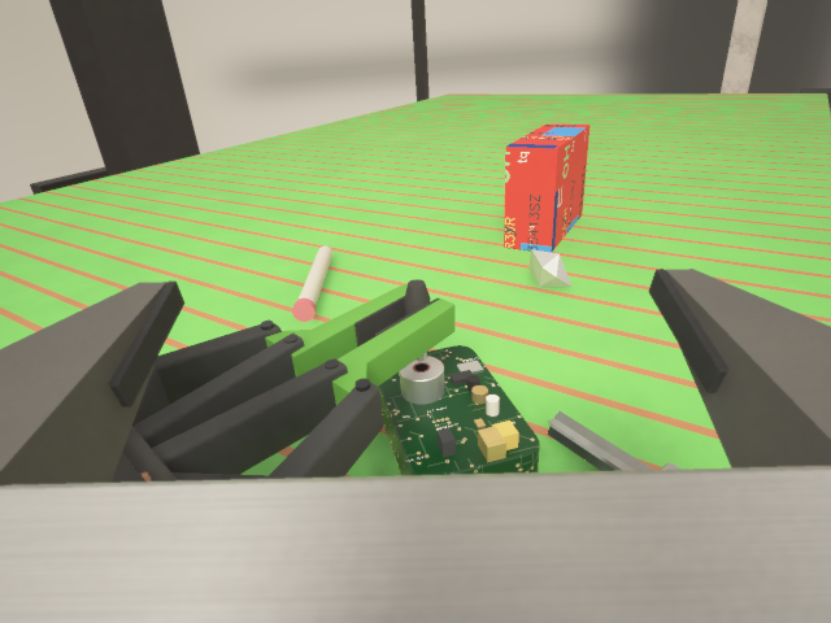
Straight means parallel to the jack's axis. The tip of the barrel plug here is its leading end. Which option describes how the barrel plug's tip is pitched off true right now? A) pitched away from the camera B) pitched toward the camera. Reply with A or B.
A
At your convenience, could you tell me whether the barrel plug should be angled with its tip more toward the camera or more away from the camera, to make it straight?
Toward
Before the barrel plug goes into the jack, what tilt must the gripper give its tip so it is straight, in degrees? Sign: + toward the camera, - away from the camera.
+3°
